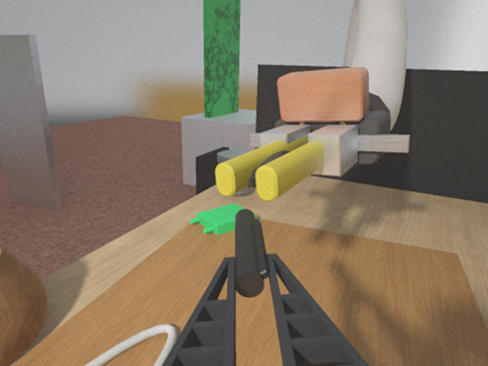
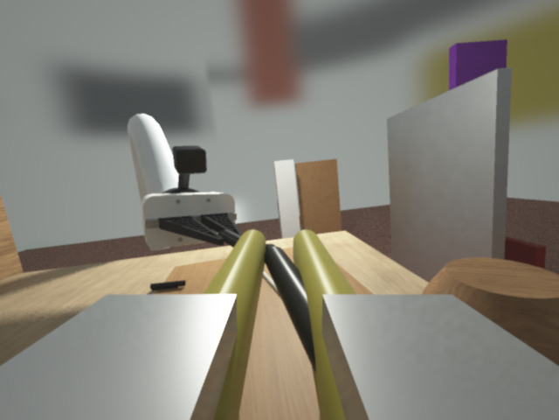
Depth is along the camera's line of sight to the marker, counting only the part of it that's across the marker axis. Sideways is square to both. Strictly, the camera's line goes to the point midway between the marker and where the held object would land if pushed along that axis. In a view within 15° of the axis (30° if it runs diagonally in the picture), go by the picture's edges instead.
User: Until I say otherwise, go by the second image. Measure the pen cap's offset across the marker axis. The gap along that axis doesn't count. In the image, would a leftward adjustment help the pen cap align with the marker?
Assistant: No
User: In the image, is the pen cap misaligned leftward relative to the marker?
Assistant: Yes
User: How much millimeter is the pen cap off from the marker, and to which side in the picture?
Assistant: 7 mm to the left
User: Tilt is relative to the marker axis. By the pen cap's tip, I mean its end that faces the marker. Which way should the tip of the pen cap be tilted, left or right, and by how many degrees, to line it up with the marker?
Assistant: Left, 18 degrees
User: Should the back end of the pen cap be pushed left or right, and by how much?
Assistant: Right, 18°
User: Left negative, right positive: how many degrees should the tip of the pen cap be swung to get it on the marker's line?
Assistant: -18°
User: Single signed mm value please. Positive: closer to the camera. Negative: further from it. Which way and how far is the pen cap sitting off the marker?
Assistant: -8
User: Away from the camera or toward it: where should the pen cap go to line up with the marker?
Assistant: Toward it
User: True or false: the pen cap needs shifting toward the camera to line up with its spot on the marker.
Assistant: True
